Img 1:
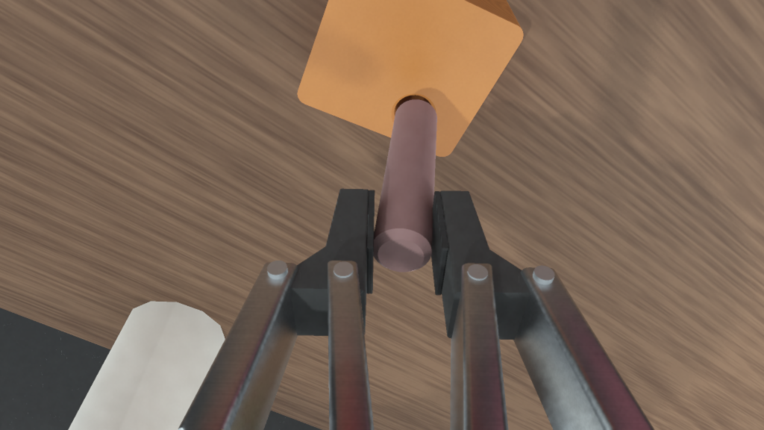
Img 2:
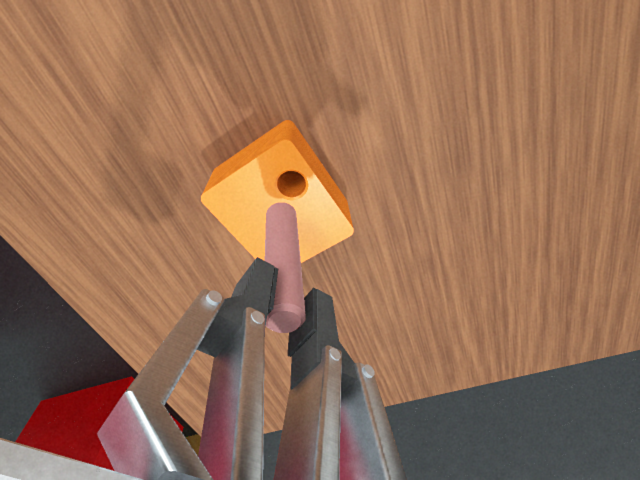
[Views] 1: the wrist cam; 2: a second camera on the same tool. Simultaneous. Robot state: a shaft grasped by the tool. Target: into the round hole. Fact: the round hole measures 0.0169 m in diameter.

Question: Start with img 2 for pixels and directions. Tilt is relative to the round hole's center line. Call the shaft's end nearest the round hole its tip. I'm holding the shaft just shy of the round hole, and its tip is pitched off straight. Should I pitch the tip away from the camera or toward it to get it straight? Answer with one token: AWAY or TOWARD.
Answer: AWAY
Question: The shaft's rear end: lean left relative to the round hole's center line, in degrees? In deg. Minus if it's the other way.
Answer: -3.5
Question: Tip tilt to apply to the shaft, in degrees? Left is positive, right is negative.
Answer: -3.5°
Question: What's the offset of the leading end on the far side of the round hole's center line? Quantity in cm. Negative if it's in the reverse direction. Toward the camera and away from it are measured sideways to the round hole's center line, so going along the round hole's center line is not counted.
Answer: 0.82
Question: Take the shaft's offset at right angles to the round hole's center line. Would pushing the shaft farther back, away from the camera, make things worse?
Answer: Yes
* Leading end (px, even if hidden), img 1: (416, 116)
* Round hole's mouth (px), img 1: (413, 114)
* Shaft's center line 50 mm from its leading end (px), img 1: (407, 194)
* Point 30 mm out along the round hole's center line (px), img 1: (414, 152)
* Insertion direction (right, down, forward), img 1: [0.05, -0.65, 0.76]
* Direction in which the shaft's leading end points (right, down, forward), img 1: [0.12, -0.64, 0.76]
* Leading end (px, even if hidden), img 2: (281, 213)
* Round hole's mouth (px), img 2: (291, 185)
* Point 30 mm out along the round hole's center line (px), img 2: (290, 211)
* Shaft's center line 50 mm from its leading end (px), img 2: (283, 274)
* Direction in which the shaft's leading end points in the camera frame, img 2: [-0.08, -0.59, 0.80]
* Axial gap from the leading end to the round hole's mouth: 1.90 cm
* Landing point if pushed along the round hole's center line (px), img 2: (282, 197)
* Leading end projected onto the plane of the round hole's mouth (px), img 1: (415, 94)
